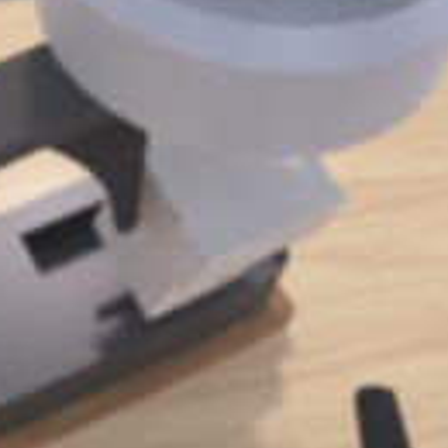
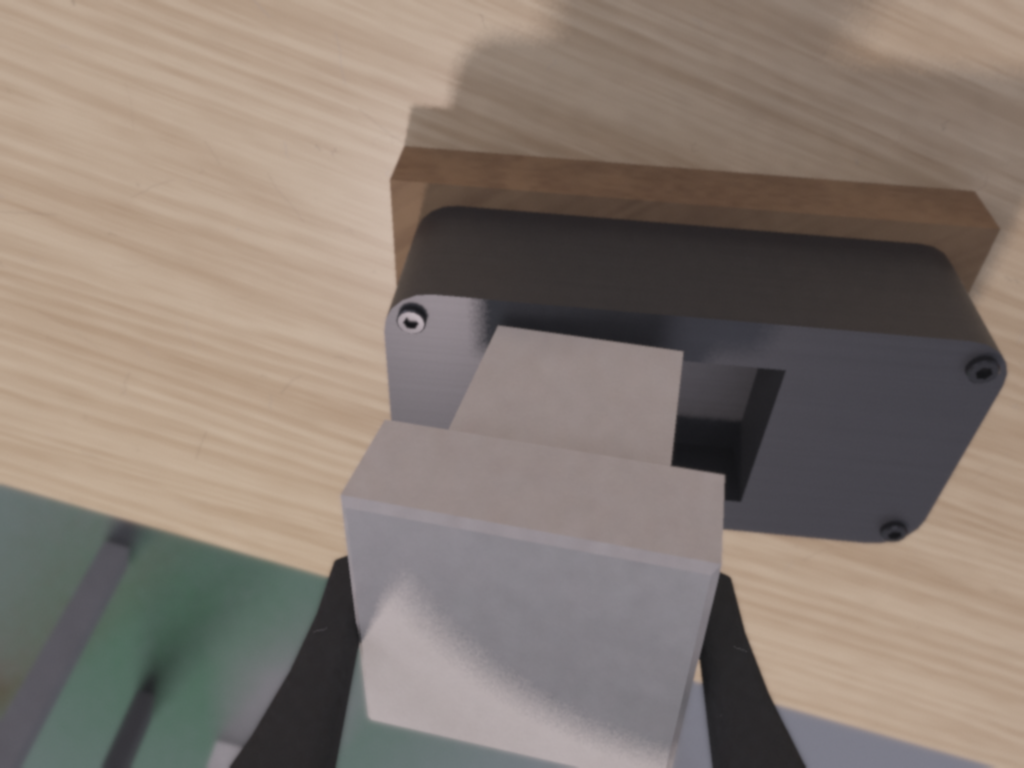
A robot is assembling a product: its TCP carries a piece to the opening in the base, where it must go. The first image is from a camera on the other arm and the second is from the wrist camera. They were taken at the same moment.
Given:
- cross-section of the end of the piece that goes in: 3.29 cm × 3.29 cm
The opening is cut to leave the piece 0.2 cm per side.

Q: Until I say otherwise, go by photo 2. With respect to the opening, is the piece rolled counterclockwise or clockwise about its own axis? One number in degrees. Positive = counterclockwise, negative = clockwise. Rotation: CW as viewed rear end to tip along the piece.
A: +2

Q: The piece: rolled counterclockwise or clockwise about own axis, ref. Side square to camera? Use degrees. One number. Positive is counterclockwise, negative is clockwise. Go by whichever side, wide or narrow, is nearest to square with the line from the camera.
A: +8

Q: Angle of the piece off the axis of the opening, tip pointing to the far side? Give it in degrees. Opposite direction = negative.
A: +8

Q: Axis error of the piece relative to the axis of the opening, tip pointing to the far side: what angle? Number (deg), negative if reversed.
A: +8

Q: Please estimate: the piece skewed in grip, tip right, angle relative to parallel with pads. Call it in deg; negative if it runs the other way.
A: +10

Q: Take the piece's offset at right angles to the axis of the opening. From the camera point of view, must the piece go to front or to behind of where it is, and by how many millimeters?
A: To behind, 11.1 mm

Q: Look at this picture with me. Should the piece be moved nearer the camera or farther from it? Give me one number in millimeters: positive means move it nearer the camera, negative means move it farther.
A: -11.1 mm

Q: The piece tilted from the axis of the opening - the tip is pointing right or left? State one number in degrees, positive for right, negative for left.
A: +7

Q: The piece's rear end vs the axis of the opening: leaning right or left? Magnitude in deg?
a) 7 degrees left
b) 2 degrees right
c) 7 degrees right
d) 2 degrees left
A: a

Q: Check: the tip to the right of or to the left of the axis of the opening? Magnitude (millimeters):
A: 16.3 mm left

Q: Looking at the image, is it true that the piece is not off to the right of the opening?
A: Yes
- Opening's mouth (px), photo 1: [99, 259]
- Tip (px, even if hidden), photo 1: [166, 251]
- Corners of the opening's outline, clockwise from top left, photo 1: [18, 234], [124, 189], [182, 284], [72, 335]
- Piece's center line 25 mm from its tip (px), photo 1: [192, 213]
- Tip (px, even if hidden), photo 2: [582, 410]
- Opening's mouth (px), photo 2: [668, 432]
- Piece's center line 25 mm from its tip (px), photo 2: [558, 499]
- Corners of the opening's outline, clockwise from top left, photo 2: [584, 352], [786, 370], [741, 502], [567, 485]
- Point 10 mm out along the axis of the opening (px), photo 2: [670, 469]
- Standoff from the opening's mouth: 5.3 mm
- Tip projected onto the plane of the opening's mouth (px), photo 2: [583, 392]
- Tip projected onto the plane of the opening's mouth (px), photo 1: [164, 259]

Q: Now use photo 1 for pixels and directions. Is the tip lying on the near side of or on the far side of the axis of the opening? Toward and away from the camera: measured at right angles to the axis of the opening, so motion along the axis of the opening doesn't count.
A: Far side
